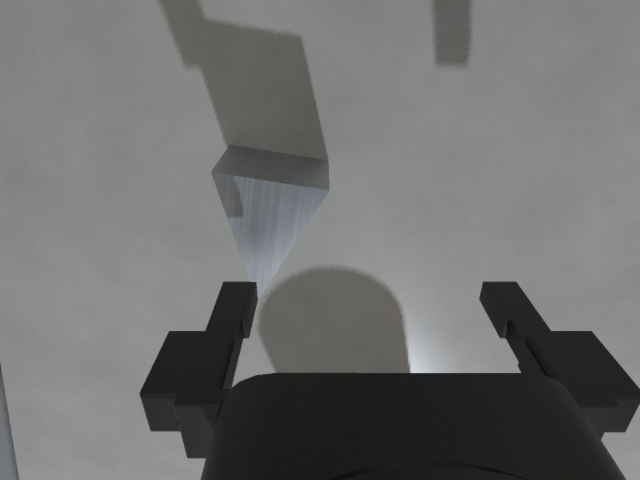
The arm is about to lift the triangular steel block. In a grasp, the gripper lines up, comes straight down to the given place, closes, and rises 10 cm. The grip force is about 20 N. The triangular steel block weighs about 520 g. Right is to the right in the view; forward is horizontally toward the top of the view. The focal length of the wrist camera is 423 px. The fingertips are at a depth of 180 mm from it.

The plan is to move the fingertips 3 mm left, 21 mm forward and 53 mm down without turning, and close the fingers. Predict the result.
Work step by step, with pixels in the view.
Open fingertips: (261, 196) and (447, 196)
Their height above the table: 9 mm
Way in: a finger hits the triangular steel block at (226, 215).
Answer: A finger hits the triangular steel block on the way in.
